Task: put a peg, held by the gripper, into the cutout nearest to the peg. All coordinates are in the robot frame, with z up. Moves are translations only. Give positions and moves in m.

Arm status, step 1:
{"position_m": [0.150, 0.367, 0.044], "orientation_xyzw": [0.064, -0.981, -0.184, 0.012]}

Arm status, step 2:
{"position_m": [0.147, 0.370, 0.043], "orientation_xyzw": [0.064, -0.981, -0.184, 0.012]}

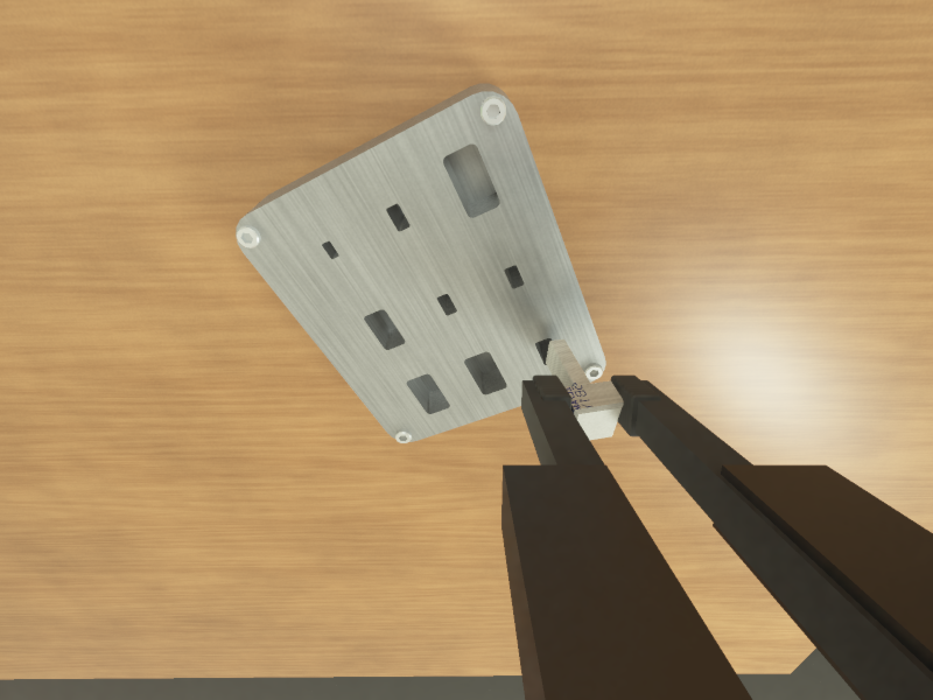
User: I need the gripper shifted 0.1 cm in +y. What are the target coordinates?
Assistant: [0.147, 0.371, 0.043]
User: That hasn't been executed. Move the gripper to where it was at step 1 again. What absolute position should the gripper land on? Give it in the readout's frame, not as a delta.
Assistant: [0.150, 0.367, 0.044]
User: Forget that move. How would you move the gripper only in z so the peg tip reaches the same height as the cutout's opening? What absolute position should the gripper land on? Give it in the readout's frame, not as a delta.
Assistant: [0.147, 0.370, 0.038]
